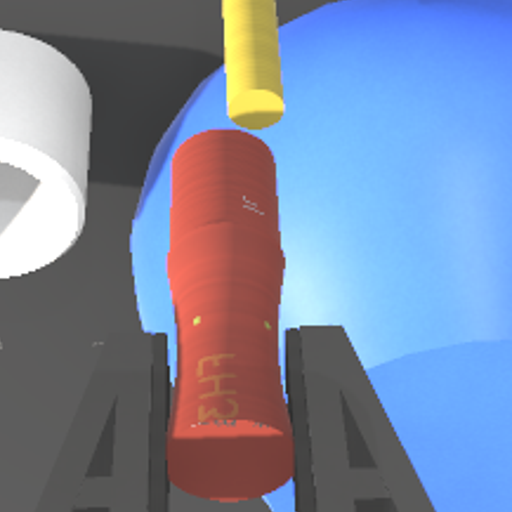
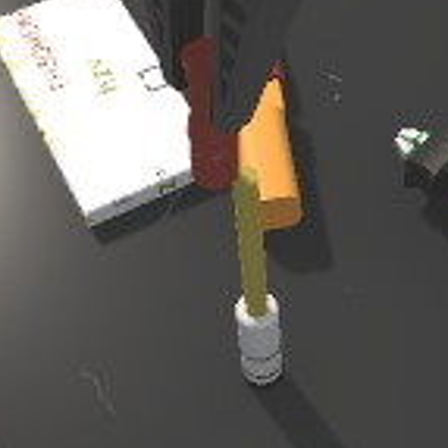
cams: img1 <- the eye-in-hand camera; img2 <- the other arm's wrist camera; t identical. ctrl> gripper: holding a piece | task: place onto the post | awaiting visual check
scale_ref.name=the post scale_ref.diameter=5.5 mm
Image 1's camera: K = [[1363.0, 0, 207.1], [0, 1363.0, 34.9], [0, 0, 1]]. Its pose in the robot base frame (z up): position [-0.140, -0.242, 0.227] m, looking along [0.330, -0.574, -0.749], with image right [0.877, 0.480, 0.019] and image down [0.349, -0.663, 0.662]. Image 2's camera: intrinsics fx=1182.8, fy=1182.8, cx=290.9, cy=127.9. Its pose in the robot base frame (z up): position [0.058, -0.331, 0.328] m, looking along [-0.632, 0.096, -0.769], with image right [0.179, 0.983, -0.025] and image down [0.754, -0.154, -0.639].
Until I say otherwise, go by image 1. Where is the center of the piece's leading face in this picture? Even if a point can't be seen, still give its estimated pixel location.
[223, 164]
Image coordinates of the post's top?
[256, 109]
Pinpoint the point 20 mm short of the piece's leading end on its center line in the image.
[227, 327]
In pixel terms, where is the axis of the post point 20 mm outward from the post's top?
[266, 276]
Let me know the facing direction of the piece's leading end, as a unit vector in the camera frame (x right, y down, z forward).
[-0.01, -0.62, 0.79]
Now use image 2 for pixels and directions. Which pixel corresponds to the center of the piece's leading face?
[215, 171]
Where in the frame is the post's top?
[244, 175]
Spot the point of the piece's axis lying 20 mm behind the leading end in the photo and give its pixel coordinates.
[212, 104]
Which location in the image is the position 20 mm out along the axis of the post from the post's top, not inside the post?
[239, 112]
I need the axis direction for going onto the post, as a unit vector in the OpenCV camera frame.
[0.03, 0.64, 0.77]
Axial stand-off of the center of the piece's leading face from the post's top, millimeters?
2.5 mm
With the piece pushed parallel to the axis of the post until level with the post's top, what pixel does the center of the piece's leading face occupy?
[216, 178]
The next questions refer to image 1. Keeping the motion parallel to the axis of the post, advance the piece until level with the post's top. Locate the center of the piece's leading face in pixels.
[222, 146]
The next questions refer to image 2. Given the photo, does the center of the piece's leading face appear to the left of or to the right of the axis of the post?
Left
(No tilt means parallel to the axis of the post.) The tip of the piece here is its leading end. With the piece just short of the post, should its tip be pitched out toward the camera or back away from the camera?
Back away from the camera
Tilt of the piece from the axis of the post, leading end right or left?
Left
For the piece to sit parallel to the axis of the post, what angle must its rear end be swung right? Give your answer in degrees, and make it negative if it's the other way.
-2
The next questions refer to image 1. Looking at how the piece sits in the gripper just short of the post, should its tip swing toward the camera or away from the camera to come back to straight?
Its tip should swing 3° toward the camera.
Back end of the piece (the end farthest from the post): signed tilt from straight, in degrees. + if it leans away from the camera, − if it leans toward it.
-3°
